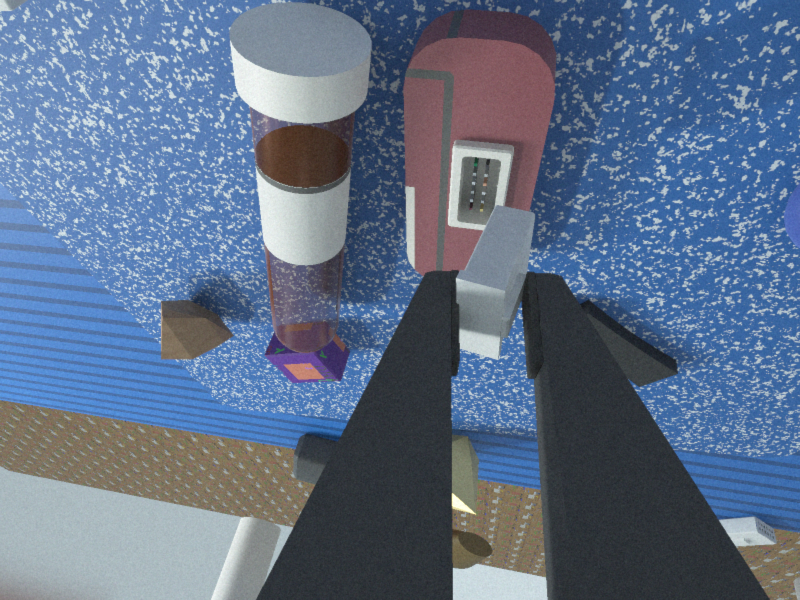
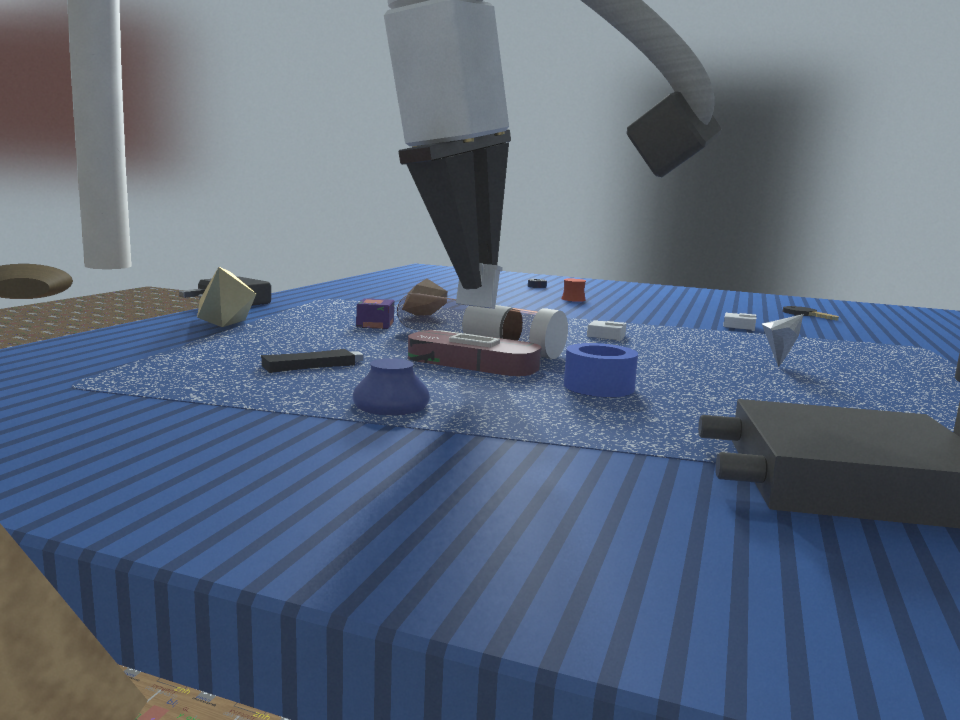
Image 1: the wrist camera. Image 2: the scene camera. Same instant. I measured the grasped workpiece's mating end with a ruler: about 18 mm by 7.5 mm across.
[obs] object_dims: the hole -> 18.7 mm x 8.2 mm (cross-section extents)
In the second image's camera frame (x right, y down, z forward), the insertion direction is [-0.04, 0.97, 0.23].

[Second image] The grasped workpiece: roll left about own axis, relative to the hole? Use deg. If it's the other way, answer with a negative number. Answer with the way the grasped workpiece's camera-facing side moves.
-4
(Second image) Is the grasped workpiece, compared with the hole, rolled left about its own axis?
no
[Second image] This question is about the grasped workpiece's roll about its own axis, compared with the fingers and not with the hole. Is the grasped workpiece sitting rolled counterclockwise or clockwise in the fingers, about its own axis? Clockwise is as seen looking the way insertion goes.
counterclockwise
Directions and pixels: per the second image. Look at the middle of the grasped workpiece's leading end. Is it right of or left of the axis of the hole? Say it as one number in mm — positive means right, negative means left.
-0.4
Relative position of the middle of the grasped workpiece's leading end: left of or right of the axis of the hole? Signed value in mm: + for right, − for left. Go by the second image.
-0.4
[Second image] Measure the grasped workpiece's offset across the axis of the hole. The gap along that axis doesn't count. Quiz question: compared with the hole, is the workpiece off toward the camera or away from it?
Toward it
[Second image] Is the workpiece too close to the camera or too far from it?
Too close
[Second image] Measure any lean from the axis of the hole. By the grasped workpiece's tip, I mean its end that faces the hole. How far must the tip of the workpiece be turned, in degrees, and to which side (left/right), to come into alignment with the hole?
5 degrees, right
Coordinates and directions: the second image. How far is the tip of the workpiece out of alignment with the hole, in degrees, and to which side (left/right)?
5 degrees, left
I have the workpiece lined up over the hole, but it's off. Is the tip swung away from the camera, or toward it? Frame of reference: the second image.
Toward the camera.
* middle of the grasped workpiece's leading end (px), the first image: [511, 243]
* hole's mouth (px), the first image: [477, 192]
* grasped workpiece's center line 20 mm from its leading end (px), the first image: [478, 320]
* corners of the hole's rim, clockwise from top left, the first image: [462, 155], [502, 159], [491, 225], [456, 221]
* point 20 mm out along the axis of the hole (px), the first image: [466, 259]
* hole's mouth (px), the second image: [474, 337]
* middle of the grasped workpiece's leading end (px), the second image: [475, 306]
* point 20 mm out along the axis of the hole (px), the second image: [476, 298]
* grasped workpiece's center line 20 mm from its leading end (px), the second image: [480, 264]
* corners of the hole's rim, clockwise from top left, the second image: [454, 336], [461, 334], [495, 338], [488, 341]
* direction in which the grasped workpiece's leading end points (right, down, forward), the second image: [-0.13, 0.99, 0.05]
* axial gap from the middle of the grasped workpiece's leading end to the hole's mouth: 17.3 mm
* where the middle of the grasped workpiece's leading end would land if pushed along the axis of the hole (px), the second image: [473, 341]
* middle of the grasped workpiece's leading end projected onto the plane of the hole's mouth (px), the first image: [517, 185]
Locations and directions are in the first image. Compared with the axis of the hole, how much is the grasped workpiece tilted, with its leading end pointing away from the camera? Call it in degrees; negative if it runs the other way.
1
